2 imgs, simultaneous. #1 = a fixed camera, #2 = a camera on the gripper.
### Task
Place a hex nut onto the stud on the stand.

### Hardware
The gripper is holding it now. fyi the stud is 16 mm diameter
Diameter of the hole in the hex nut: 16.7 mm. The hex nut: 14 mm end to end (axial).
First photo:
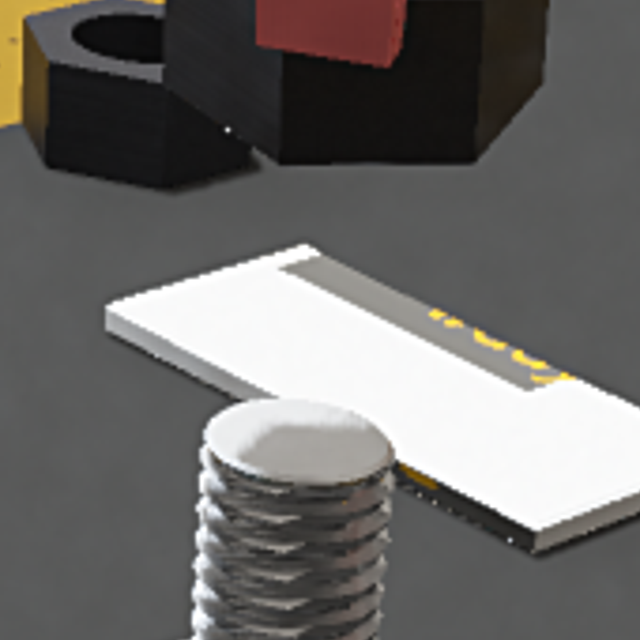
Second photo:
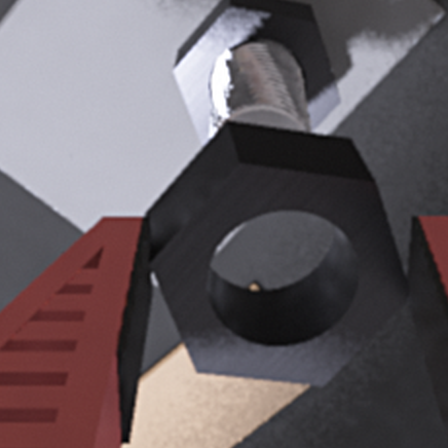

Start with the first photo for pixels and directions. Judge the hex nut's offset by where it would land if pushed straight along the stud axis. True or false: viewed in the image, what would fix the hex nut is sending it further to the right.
False
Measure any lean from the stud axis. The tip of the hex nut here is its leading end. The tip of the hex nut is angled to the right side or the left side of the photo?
It is angled to the right side.
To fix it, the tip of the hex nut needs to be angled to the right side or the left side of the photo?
It needs to be angled to the left side.
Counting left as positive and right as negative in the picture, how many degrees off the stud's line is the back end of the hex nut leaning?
2°
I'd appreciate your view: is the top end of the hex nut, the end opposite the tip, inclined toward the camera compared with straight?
Yes
